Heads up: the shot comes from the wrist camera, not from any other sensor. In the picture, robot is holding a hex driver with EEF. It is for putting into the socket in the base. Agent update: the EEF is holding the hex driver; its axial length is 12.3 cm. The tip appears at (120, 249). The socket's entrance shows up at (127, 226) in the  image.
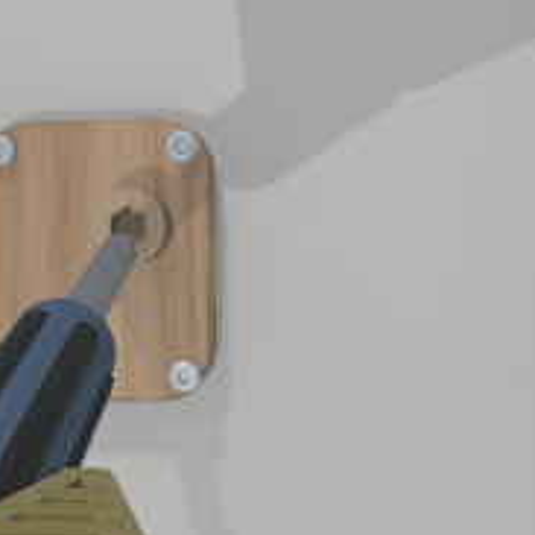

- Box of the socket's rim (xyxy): [110, 207, 144, 245]
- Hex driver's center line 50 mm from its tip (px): (66, 344)
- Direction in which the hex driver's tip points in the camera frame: [-0.08, -0.34, 0.94]
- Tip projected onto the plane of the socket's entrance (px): (121, 249)
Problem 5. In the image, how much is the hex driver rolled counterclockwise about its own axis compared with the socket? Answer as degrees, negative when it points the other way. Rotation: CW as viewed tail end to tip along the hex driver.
6
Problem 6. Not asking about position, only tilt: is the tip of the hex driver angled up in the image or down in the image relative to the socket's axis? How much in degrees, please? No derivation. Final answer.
Up, 13 degrees
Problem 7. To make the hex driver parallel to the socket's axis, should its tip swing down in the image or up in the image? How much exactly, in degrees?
Down, 13 degrees
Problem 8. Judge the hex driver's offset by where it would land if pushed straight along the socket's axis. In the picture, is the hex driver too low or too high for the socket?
It's too low in the picture.
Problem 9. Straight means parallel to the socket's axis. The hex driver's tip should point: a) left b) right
b
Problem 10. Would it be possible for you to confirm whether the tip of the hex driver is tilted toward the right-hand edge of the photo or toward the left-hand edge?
It is tilted toward the left-hand edge.
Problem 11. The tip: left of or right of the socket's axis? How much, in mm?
Left, 1 mm
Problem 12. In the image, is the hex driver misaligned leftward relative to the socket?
Yes
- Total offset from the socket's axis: 4 mm
